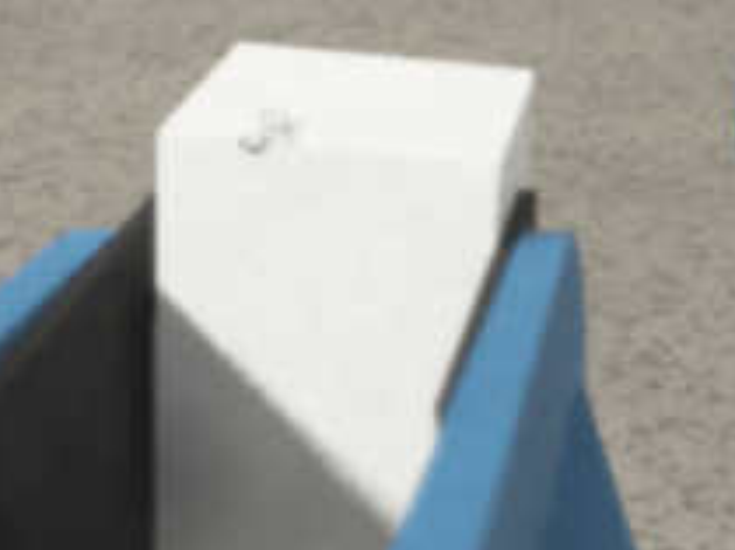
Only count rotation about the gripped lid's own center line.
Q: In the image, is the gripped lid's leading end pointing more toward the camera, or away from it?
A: away
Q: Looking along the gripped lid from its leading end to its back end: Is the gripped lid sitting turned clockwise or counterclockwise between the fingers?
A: counterclockwise
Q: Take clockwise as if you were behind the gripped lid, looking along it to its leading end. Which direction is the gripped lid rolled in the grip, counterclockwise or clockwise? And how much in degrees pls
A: 5.0° clockwise
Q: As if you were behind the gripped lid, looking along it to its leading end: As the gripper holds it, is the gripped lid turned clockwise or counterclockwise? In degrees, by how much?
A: 5.0° clockwise
